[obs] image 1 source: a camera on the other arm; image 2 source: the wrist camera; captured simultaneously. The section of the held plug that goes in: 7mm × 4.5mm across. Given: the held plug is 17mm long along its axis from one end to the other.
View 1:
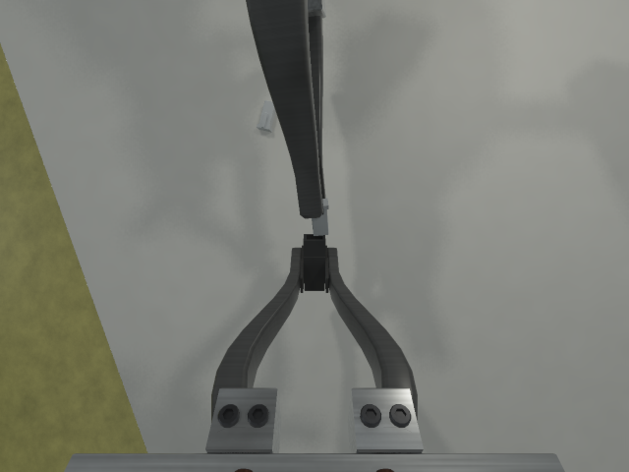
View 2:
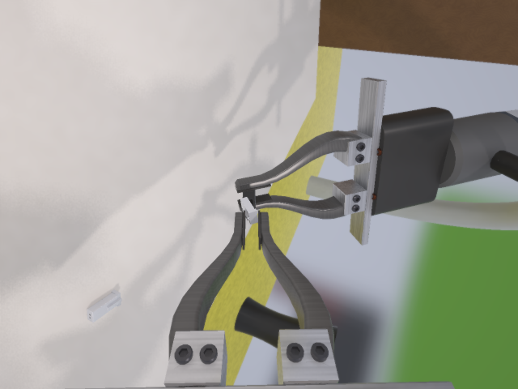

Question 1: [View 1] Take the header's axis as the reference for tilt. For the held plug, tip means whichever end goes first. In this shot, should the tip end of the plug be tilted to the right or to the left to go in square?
It should be tilted to the left.
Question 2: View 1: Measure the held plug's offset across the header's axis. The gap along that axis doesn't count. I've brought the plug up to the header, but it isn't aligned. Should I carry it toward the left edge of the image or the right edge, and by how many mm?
The left edge, 3 mm
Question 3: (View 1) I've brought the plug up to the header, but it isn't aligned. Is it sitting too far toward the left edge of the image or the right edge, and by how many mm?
The right edge, 3 mm
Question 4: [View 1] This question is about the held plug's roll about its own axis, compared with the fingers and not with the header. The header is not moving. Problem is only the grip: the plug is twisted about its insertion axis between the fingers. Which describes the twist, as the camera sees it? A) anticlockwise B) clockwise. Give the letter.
A
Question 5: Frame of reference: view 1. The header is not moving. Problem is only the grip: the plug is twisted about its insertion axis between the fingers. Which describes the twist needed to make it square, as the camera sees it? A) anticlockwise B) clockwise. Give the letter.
B
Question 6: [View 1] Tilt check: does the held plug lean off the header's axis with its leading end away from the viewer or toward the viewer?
away
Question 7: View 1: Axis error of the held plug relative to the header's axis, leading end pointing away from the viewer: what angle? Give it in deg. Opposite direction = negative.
19
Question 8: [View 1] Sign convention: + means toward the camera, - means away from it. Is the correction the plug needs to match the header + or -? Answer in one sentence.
The correction is +.
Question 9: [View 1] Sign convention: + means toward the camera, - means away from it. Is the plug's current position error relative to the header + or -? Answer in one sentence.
The error is -.
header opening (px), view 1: (314, 237)
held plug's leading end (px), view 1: (321, 232)
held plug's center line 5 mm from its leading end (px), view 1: (320, 224)
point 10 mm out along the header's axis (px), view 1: (314, 216)
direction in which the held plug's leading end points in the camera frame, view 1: [0.09, 0.72, 0.69]
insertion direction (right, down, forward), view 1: [0.00, 0.91, 0.42]
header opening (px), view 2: (249, 204)
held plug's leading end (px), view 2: (244, 202)
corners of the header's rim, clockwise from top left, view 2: (244, 200), (252, 199), (253, 209), (246, 210)
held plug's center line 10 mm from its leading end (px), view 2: (249, 210)
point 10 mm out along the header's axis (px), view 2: (249, 213)
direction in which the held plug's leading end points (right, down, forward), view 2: [-0.36, -0.50, 0.79]
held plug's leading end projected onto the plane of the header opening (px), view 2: (244, 201)
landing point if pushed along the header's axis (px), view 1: (321, 234)
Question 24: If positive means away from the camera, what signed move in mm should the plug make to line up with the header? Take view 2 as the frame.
+3 mm
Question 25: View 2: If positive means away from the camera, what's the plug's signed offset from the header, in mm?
-3 mm
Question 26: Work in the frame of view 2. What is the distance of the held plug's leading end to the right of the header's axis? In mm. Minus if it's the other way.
-3
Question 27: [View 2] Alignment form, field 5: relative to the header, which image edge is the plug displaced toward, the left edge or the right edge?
Left edge
